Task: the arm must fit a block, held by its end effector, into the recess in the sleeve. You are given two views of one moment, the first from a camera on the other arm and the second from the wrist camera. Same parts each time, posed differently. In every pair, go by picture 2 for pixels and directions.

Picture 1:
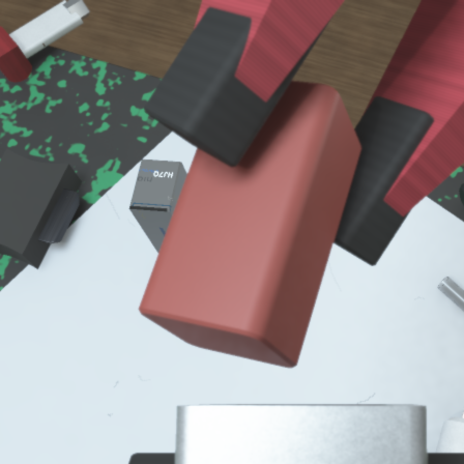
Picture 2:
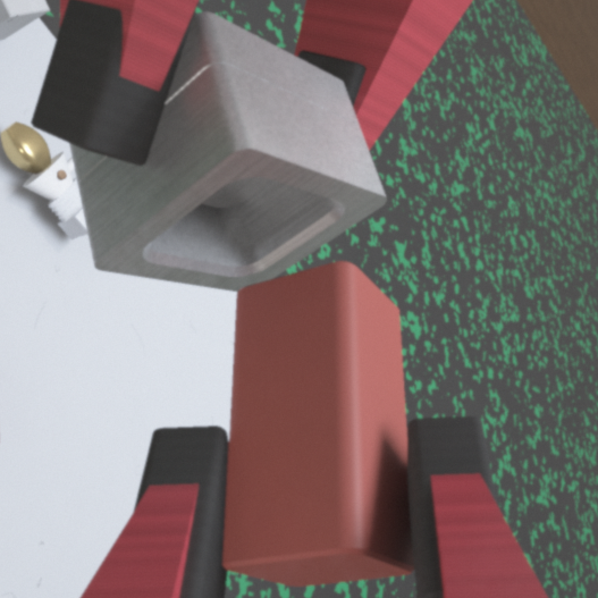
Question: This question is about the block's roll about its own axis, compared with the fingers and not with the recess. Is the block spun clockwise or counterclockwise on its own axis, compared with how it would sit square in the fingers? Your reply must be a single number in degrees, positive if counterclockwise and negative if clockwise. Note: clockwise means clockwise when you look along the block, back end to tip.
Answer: 24

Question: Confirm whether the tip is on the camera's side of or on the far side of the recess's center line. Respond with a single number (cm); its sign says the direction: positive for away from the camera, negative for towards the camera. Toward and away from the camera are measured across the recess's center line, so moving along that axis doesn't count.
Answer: 1.21

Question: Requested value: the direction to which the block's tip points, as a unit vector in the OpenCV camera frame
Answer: [-0.03, -0.87, 0.49]

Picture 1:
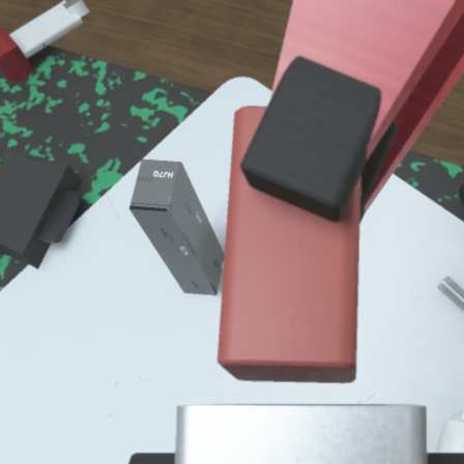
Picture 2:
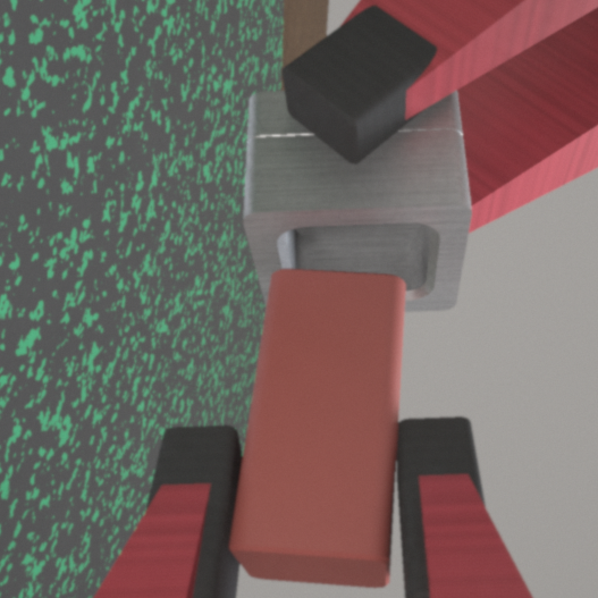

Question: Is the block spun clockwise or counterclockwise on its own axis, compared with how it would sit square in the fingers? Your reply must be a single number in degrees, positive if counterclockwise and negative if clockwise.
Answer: 0

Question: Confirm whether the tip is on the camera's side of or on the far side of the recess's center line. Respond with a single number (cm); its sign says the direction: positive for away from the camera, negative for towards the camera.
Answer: 0.33

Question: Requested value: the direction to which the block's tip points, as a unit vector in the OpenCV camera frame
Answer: [0.08, -0.86, 0.51]

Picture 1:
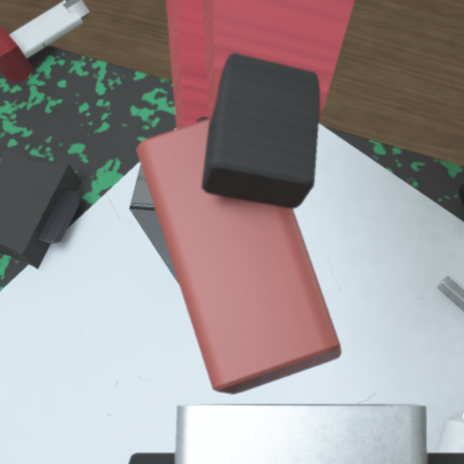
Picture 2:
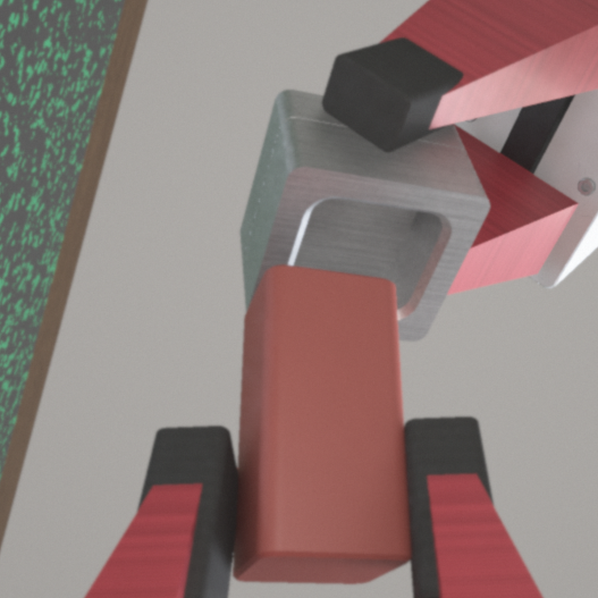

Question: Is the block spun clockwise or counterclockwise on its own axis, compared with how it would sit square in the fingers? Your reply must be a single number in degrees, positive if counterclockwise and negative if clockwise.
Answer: -20

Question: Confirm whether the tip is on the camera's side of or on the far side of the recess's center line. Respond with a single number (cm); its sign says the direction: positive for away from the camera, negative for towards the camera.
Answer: 0.13

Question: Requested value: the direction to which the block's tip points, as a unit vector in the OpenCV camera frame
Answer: [-0.03, -0.87, 0.49]

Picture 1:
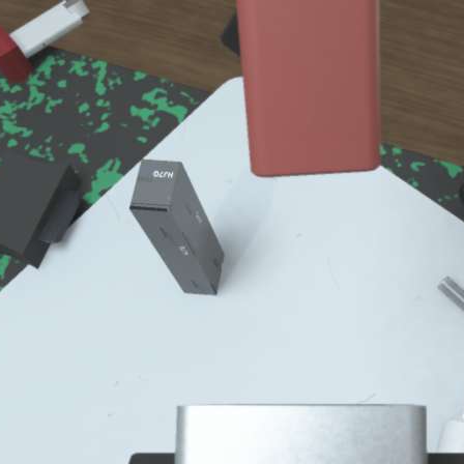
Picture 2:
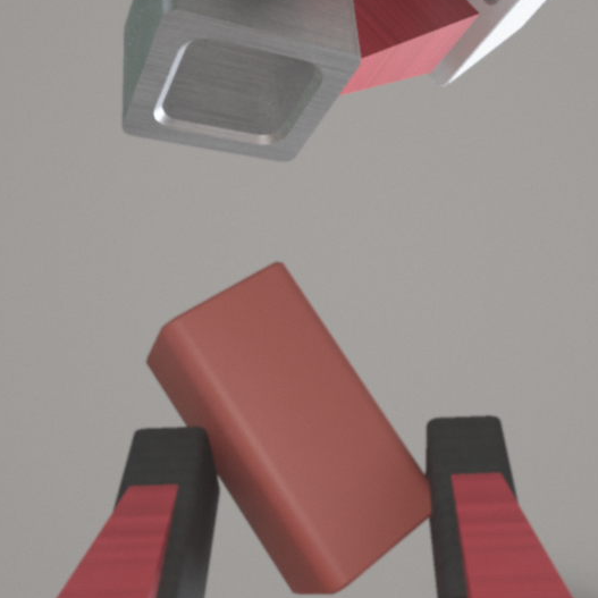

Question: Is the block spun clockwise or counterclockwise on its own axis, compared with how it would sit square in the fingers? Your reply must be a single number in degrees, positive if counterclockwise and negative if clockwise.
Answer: -26

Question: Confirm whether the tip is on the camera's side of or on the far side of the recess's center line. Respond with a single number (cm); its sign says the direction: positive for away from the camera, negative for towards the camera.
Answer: -0.19

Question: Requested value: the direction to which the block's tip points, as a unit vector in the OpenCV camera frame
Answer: [-0.56, -0.82, 0.10]
